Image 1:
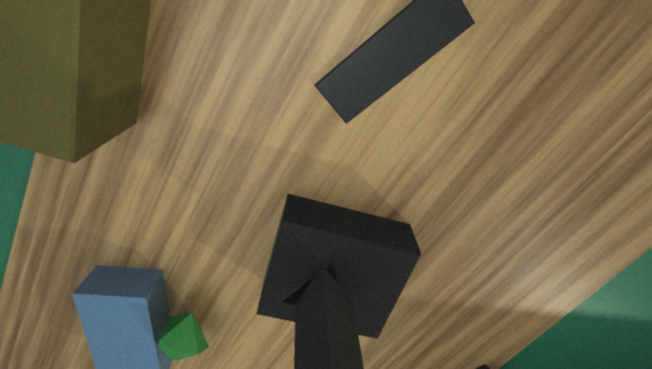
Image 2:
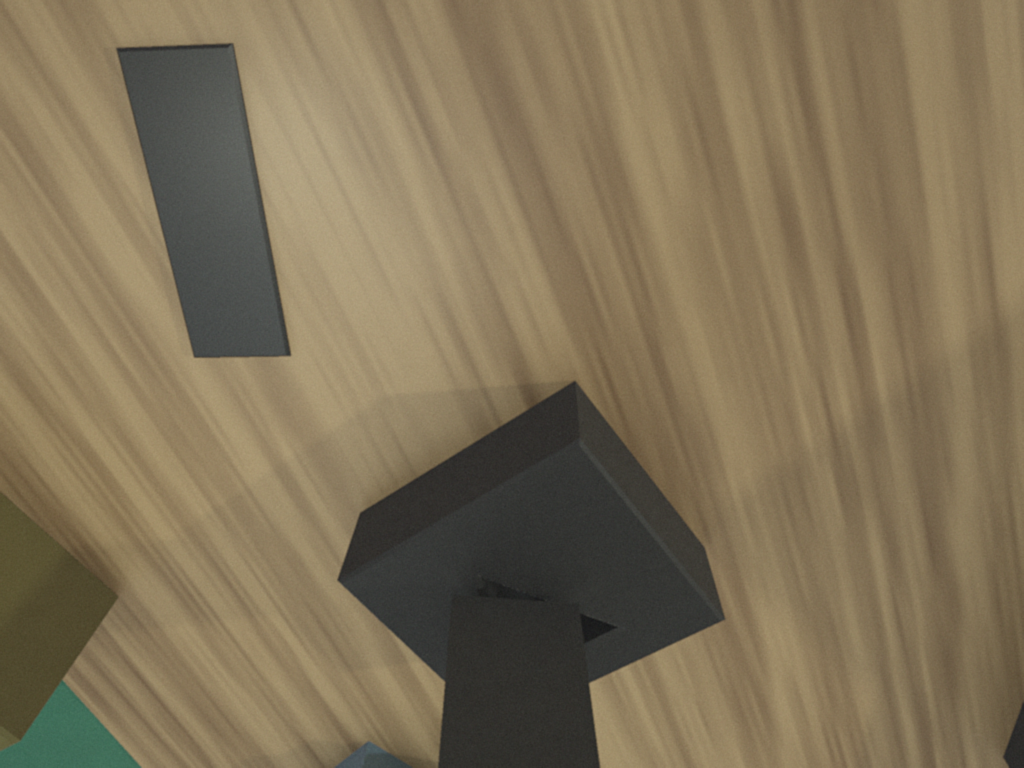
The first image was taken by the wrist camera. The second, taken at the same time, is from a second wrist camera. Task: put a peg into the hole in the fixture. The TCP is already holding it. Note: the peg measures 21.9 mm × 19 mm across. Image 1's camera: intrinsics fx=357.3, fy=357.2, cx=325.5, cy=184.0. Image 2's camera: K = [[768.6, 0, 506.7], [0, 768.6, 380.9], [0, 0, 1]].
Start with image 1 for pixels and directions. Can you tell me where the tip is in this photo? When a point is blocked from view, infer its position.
x=323, y=288
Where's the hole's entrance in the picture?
x=319, y=296
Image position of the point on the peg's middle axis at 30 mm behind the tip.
x=328, y=361
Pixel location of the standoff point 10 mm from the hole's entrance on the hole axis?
x=318, y=317
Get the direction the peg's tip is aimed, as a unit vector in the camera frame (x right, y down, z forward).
[-0.06, -0.47, 0.88]
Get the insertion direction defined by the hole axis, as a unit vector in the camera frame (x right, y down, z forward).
[0.00, -0.46, 0.89]
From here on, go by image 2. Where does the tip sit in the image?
x=511, y=622
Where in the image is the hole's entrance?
x=533, y=635
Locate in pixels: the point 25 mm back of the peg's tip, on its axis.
x=514, y=744
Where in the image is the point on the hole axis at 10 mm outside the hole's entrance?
x=532, y=679
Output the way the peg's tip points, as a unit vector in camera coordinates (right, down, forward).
[-0.01, -0.43, 0.90]
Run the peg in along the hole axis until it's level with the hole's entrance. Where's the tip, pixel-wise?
x=512, y=613
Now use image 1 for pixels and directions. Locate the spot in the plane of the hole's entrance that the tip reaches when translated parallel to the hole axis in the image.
x=323, y=284
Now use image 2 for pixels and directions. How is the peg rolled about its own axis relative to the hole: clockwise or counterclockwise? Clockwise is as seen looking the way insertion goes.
Counterclockwise
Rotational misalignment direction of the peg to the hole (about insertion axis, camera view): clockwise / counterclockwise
counterclockwise
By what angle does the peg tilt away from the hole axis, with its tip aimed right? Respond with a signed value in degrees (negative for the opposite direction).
-3
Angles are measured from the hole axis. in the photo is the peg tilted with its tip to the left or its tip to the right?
left
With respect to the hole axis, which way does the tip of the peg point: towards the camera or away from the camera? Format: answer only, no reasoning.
Away
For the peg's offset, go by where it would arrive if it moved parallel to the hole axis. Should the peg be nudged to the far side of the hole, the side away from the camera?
Yes
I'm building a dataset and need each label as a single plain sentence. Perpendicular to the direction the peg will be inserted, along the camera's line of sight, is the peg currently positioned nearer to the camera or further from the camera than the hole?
It is positioned nearer to the camera.
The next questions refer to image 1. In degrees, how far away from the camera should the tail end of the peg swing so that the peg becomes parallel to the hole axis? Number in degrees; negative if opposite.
-1
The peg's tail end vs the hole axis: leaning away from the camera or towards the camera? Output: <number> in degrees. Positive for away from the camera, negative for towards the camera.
+1
